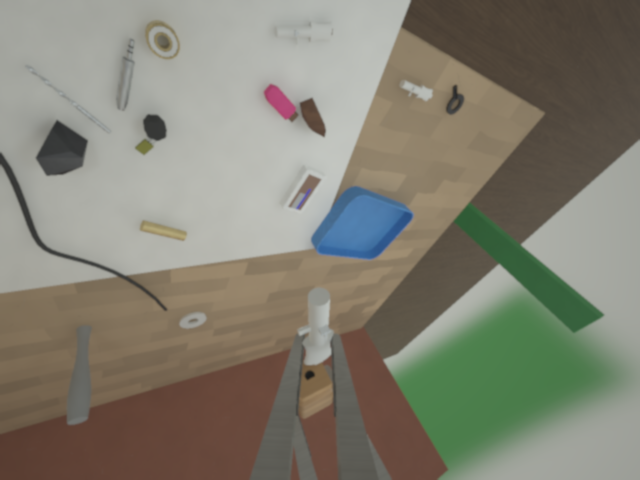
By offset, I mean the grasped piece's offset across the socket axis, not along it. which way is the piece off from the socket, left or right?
right
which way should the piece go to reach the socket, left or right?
left
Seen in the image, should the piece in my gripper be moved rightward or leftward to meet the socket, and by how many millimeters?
Leftward, 4.4 mm
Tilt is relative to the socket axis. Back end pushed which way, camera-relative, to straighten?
Away from the camera.
